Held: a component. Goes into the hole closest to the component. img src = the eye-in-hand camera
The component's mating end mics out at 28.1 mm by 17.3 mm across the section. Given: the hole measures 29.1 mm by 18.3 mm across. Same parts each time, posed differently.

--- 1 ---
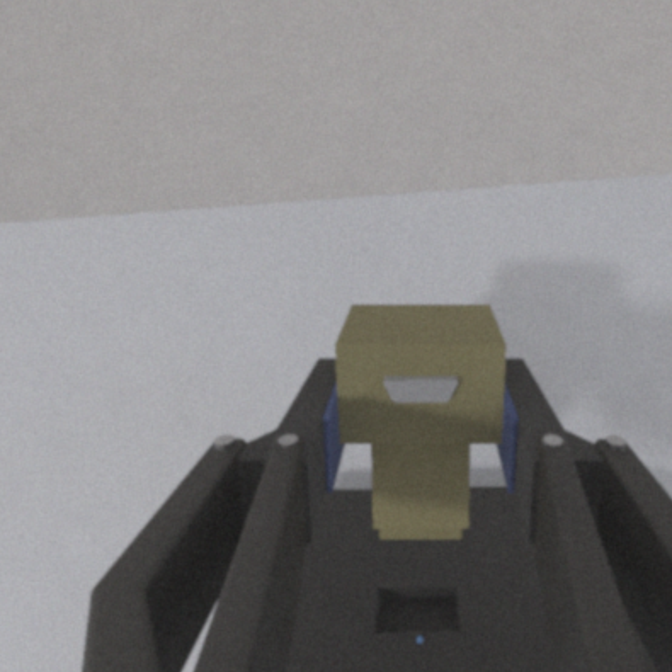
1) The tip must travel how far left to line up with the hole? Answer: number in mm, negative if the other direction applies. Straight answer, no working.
0.7

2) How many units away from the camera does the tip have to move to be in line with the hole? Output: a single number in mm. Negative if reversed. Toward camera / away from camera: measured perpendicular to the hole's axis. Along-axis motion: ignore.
-7.6

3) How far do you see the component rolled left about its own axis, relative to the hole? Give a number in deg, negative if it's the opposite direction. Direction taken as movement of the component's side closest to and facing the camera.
2
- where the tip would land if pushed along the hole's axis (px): (420, 588)
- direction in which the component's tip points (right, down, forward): [0.00, 0.97, 0.25]

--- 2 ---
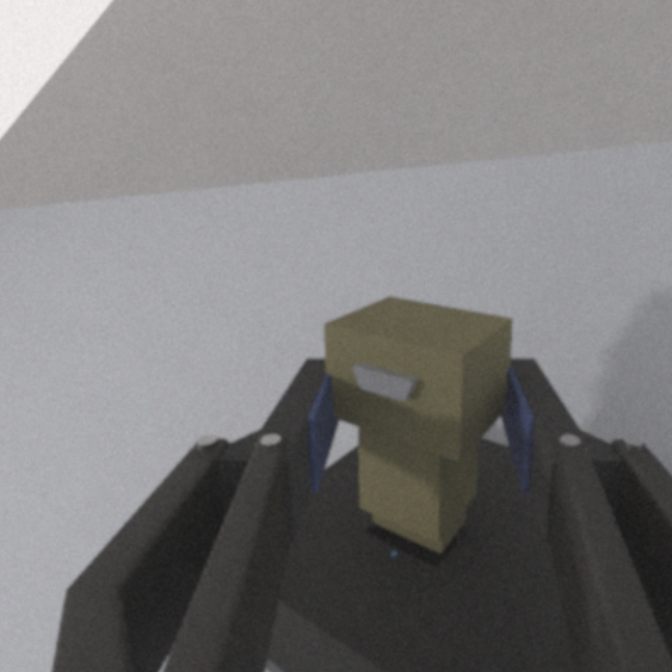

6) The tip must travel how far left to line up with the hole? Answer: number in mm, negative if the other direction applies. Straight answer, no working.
1.2

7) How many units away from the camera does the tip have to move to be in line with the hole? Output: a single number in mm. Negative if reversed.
-1.8

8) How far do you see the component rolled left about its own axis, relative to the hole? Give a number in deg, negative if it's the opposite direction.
-3
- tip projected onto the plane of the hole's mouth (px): (419, 526)
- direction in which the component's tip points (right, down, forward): [0.00, 0.97, 0.23]

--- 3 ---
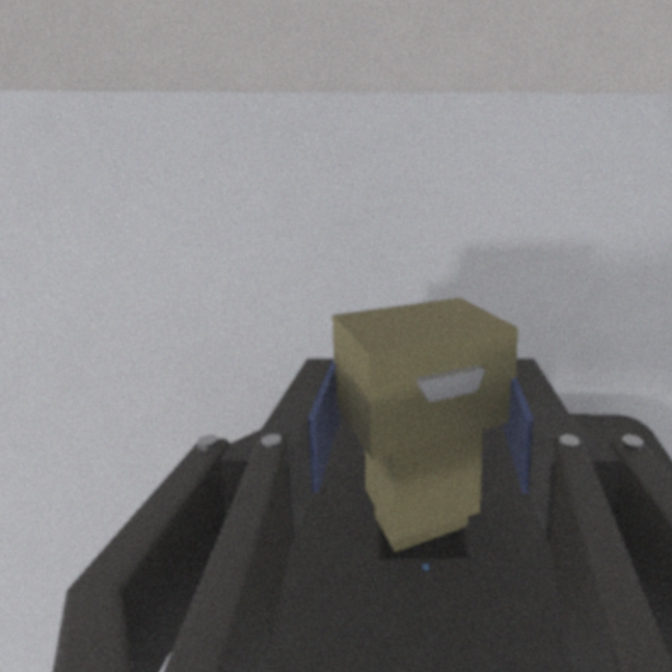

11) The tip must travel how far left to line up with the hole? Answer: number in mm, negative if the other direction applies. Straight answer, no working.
-1.1

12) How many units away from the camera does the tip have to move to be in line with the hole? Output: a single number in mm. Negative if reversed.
-2.2

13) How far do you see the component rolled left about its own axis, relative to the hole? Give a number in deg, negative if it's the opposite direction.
-21
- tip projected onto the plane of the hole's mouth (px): (420, 526)
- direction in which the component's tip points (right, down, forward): [0.00, 0.97, 0.23]

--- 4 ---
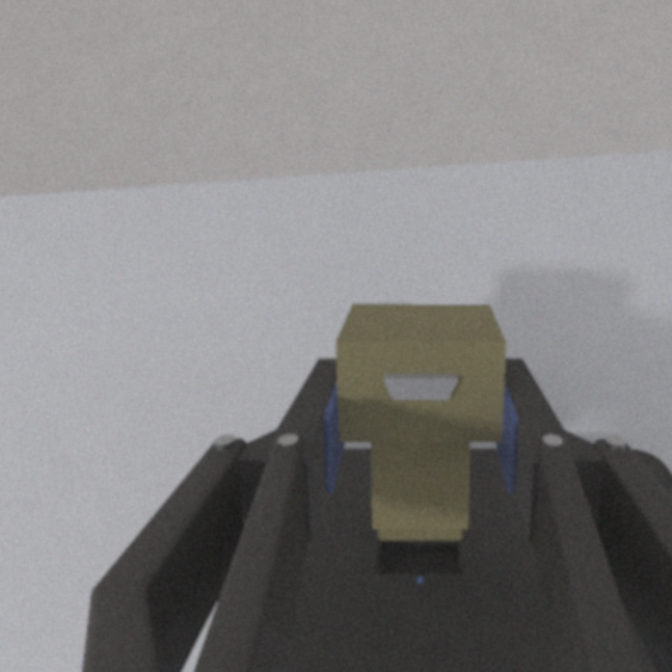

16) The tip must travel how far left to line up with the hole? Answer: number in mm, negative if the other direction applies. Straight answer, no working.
0.0

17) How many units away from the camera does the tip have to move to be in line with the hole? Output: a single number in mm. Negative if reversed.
0.0

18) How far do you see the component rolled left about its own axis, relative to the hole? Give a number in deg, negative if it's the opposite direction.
0
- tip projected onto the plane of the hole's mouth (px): (420, 551)
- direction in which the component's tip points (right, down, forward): [0.00, 0.97, 0.23]

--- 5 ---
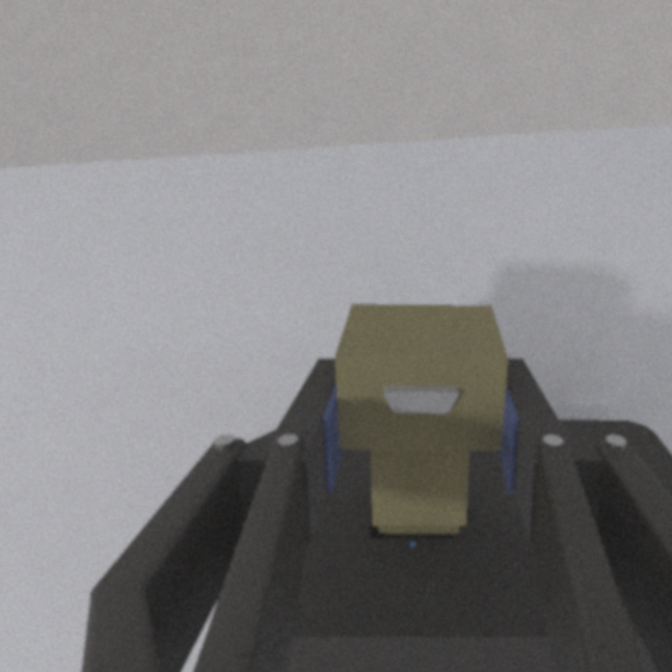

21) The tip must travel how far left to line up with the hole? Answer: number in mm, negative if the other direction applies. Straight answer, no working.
2.1

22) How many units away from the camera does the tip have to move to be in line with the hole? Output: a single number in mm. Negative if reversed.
-0.1

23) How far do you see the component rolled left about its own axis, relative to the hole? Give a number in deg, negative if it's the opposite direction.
0
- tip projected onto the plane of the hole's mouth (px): (419, 516)
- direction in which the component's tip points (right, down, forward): [-0.01, 0.94, 0.33]

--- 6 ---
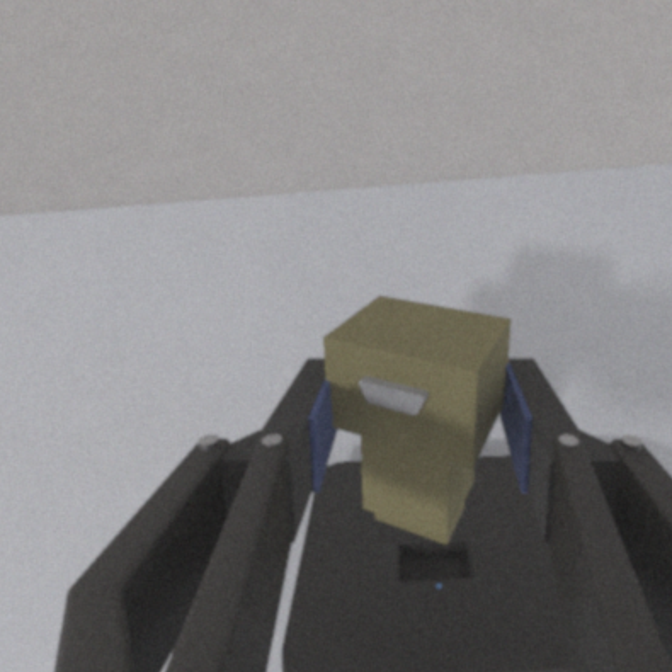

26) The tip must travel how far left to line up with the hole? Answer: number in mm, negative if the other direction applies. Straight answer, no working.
-6.2

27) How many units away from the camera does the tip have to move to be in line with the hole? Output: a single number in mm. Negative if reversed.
10.6

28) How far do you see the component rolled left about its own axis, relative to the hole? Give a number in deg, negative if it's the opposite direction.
27
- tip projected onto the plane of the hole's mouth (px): (419, 580)
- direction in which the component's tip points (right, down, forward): [-0.01, 0.94, 0.33]

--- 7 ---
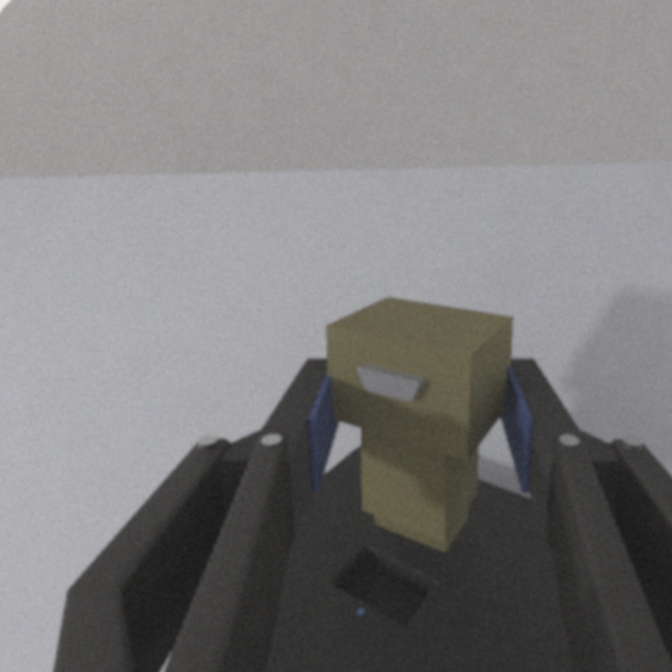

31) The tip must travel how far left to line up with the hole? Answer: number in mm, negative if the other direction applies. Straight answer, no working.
12.5

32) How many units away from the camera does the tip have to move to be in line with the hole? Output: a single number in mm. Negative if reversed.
-13.4

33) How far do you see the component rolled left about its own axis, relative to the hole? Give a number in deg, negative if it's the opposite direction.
-2
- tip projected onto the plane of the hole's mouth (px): (420, 550)
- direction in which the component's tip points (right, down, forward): [0.00, 0.97, 0.23]

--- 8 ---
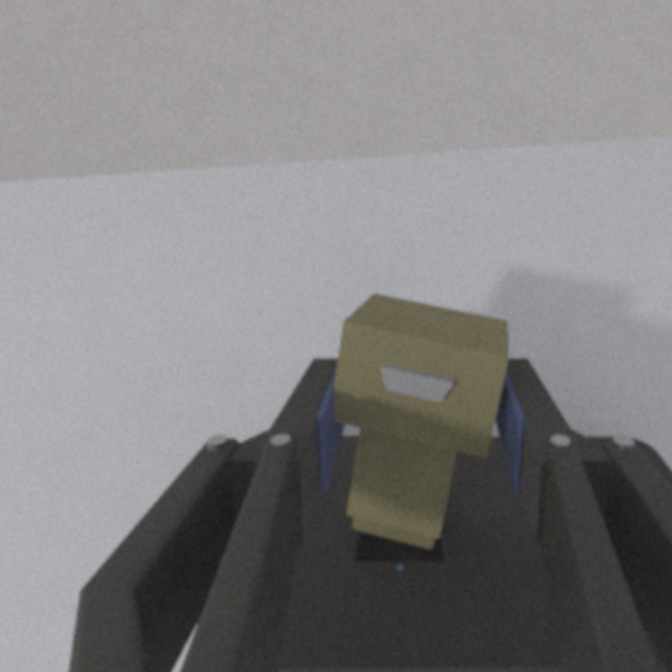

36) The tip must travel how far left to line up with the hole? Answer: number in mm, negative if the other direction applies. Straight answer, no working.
-1.6

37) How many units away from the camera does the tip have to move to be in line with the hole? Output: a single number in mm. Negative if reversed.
-3.7

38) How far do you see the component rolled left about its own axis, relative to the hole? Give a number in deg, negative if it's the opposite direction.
9
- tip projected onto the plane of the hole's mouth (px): (396, 530)
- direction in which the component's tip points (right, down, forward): [-0.17, 0.96, 0.21]
